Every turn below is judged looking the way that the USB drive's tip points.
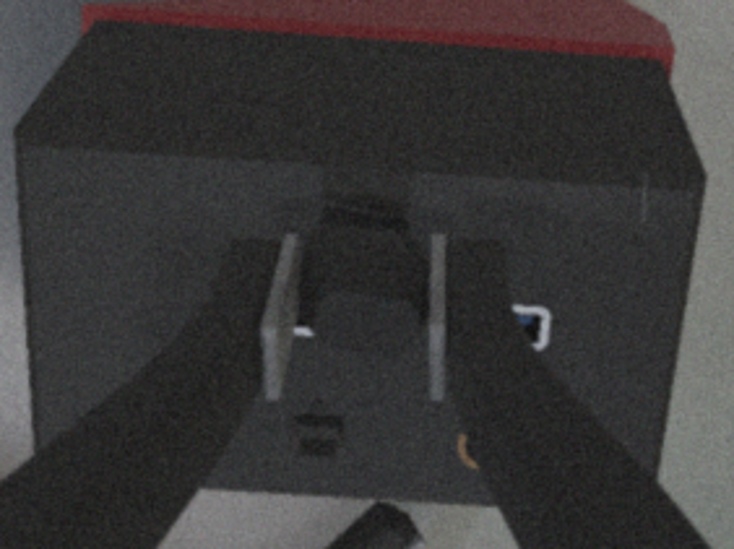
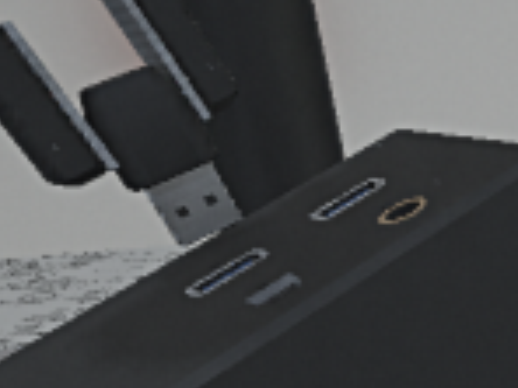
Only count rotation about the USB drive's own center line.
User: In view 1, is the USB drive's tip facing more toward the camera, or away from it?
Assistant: away
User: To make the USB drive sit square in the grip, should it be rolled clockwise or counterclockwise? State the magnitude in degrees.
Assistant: counterclockwise, 12°
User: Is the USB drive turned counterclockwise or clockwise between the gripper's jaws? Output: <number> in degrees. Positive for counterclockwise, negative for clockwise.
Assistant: -12
